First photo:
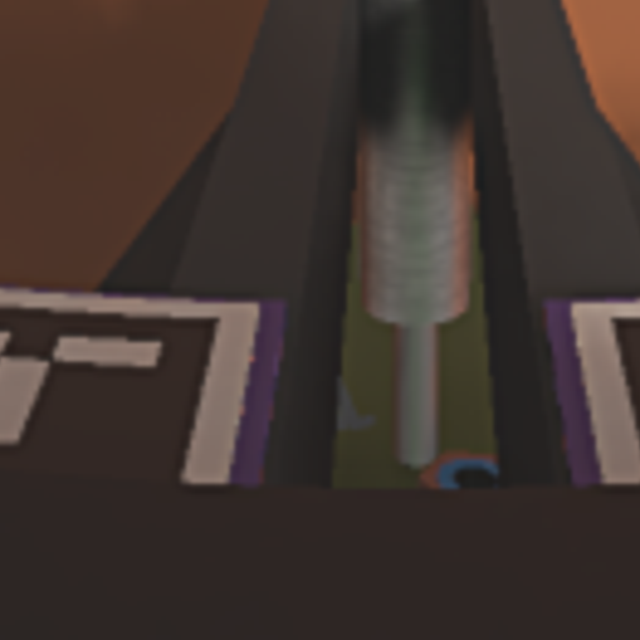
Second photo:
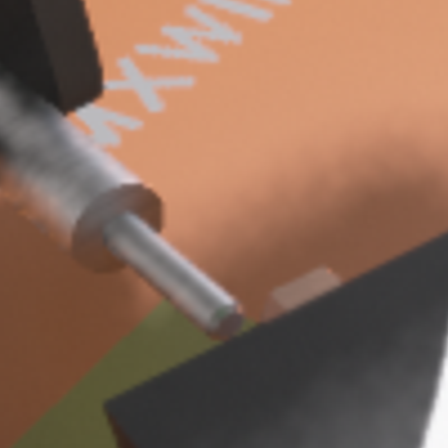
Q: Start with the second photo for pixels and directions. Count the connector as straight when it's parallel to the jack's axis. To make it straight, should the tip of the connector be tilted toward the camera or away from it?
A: The tip should be tilted 2.5° toward the camera.
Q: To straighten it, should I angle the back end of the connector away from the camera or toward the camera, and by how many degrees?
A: Away from the camera, 2.5 degrees
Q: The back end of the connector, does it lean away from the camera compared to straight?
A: No
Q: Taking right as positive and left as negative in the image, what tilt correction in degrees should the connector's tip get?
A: -5.5°
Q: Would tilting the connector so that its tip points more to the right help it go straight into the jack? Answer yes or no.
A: no
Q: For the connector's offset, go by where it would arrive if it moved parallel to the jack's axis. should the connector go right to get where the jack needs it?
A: yes
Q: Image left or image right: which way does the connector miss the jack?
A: Image left
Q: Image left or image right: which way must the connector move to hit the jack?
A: Image right
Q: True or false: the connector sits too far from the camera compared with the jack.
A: False
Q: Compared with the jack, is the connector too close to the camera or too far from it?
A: Too close
